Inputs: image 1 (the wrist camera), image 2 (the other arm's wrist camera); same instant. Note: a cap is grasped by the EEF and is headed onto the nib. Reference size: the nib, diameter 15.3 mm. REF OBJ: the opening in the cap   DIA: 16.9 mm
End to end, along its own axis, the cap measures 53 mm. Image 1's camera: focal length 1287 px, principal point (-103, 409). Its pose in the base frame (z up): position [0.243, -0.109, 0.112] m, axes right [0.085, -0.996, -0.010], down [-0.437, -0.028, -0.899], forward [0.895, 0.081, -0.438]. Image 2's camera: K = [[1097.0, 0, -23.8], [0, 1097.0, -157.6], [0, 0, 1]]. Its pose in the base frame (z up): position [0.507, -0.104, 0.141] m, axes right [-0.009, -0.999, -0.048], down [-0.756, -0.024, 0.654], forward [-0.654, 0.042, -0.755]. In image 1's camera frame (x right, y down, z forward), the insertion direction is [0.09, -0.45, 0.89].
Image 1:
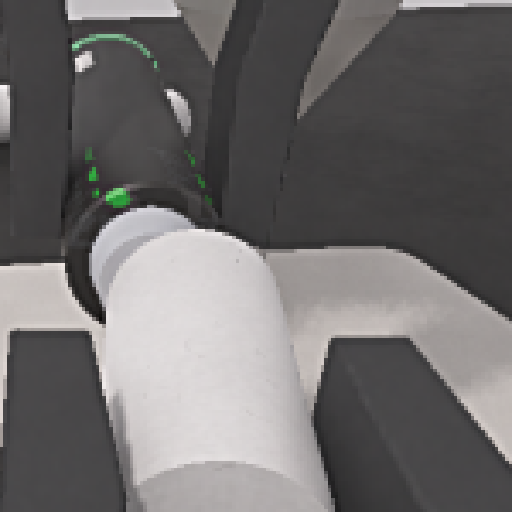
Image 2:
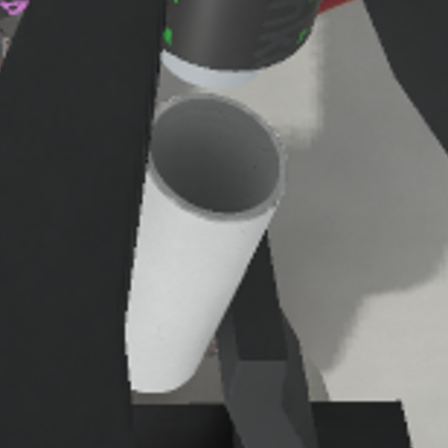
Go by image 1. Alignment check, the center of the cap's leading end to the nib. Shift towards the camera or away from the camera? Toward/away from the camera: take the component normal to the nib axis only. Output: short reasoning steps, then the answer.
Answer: Image 1: leading end at (192, 308), nib at (157, 300)
Image 2: leading end at (214, 153), nib at (204, 68)
Let g be the gap along the axis, d the offset away from image 1's camera, and s the offset to the right in image 1
s ≈ 3.6 mm
In image 1 it looks 1.9 mm out along the axis: 0.39 g + 0.92 d - 0.03 s = 1.9
In image 2 it looks 10.2 mm out along the axis: 0.62 g - 0.79 d + 0.05 s = 10.2
Solving: g = 12.3 mm, d = -3.0 mm
Answer: Away
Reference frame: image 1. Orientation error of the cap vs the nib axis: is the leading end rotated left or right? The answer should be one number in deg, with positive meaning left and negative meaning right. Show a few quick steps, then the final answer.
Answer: Leading end at (192, 308)
30 mm back along its center line: (203, 431)
If it were straight, that would be at (230, 431)
The difference has a component of 25.6 px left
At about 11.01 px/mm, that's 25.6 / 11.01 = 2.3 mm
Its tail end leans asin(2.3 / 30) = 4° that way, so its leading end points right
Answer: -4
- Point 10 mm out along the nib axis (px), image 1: (165, 332)
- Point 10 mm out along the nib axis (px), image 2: (194, 115)
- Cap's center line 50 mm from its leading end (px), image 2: (147, 323)
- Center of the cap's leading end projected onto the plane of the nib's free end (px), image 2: (228, 96)
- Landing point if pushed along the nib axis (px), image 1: (180, 270)
